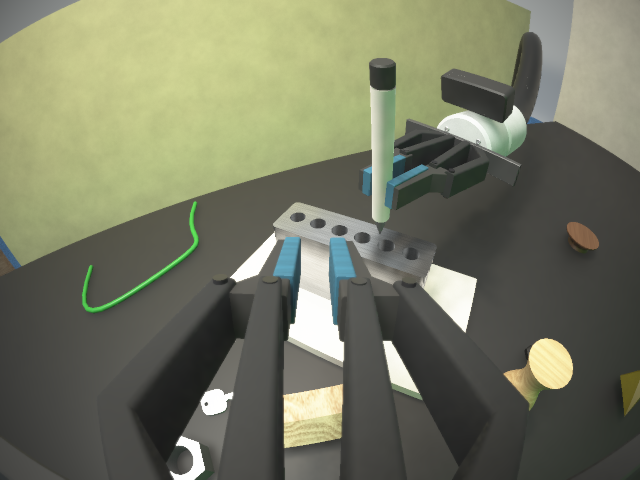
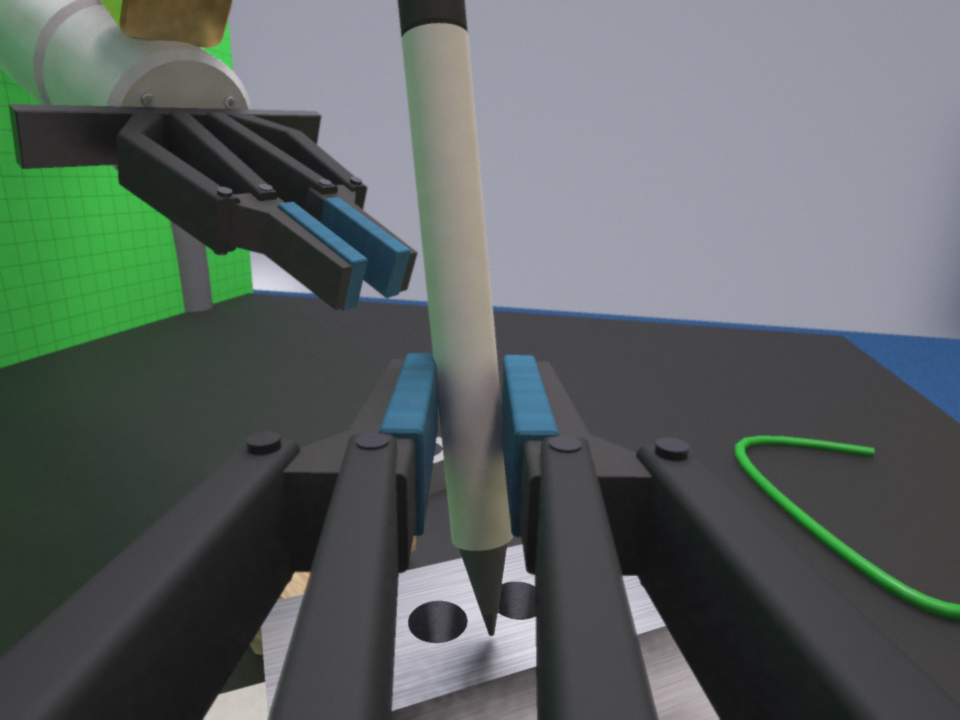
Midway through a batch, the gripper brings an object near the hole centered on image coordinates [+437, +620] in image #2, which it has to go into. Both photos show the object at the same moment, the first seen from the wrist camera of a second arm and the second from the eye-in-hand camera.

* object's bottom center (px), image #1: (379, 233)
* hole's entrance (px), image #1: (386, 245)
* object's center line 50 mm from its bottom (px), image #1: (381, 189)
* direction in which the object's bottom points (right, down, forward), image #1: [0.13, 0.58, 0.80]
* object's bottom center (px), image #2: (491, 634)
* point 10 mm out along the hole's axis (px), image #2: (437, 584)
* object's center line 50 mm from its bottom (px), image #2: (470, 413)
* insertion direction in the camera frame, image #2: [-0.02, 0.95, 0.30]
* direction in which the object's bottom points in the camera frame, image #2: [0.09, 0.99, 0.10]
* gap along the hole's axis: 1.3 mm
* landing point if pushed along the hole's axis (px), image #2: (491, 639)
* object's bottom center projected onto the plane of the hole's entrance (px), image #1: (379, 234)
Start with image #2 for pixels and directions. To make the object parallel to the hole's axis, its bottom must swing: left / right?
left
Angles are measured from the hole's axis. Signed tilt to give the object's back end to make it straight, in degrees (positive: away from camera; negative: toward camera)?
-12°
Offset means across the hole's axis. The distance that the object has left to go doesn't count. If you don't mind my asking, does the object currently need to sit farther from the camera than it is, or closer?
farther
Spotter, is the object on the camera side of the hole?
Yes
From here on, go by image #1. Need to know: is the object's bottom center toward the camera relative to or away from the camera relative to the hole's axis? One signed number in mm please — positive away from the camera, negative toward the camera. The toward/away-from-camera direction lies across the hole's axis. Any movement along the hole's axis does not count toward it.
+11.8
